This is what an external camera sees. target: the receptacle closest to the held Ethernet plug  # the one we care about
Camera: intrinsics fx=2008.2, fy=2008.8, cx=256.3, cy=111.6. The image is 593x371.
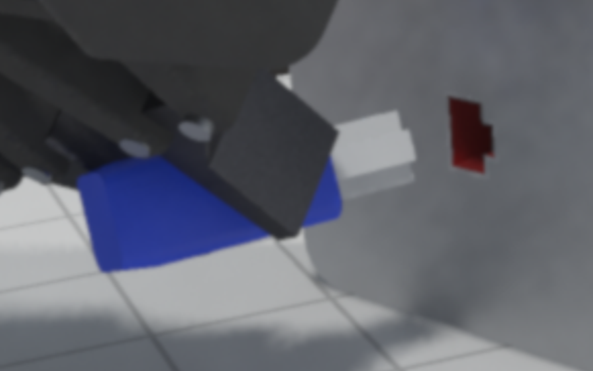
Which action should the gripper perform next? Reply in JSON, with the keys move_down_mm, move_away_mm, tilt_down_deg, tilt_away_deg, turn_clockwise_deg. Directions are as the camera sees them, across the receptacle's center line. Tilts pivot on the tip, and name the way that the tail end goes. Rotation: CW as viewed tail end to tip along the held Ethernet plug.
{"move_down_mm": 2.4, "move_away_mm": -5.0, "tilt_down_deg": 7, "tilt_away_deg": -13, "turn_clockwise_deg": 20}
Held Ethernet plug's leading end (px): [396, 147]
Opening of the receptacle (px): [466, 135]
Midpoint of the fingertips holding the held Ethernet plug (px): [264, 195]
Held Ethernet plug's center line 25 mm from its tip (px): [260, 182]
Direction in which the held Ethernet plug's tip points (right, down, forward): [0.88, -0.21, 0.43]
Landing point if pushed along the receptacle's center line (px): [441, 129]
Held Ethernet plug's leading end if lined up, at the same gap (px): [422, 153]
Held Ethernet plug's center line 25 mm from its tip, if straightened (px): [284, 193]
